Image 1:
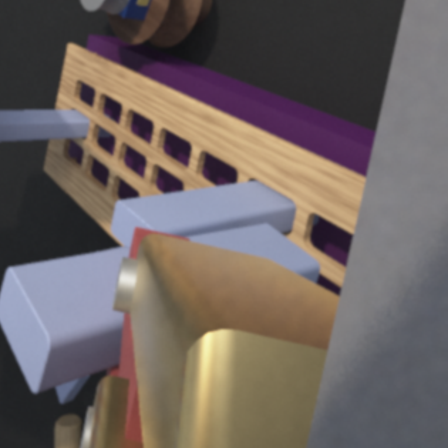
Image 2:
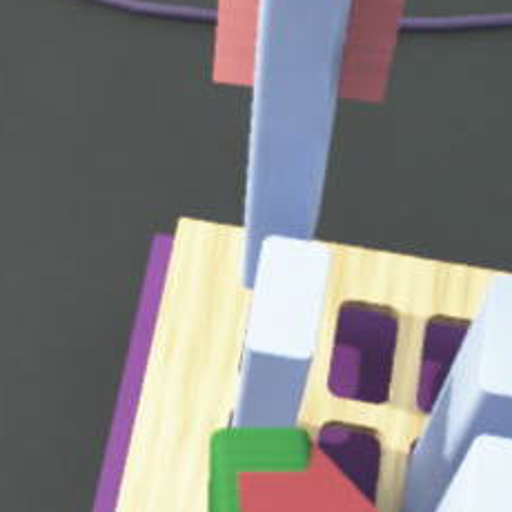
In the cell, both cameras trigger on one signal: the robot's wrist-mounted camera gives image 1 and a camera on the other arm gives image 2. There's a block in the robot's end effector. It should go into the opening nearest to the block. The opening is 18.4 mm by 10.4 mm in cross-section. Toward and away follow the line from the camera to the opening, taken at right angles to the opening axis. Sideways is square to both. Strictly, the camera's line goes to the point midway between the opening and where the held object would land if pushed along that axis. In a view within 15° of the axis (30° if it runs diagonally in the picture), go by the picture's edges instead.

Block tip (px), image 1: (286, 258)
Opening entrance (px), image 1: (335, 245)
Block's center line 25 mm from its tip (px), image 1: (211, 277)
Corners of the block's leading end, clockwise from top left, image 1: (264, 220), (322, 264), (311, 300), (254, 253)
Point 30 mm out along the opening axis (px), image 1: (263, 268)
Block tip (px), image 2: (280, 247)
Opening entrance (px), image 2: (276, 335)
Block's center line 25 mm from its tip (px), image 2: (291, 146)
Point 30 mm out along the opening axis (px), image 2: (297, 236)
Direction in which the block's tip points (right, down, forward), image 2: [0.04, 0.43, 0.90]
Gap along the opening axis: 24.1 mm
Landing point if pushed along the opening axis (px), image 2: (265, 325)
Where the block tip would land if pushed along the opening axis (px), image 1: (342, 240)

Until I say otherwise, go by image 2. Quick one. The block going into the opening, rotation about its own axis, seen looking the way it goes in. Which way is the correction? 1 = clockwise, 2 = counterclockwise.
2

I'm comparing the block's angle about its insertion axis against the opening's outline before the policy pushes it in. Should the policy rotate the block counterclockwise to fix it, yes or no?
Yes.

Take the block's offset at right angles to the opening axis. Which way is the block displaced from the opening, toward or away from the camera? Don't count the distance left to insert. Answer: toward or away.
away

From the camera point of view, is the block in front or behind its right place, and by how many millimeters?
Behind, 1.5 mm

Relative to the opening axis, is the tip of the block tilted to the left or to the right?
Right

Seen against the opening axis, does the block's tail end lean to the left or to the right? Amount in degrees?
2° left

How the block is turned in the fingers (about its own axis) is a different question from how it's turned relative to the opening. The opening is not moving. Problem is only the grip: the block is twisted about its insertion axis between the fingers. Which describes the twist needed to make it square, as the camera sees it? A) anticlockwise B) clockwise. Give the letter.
A

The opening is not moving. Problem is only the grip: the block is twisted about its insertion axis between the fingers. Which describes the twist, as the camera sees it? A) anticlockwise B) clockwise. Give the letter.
B

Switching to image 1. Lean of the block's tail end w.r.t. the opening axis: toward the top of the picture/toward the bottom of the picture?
Up
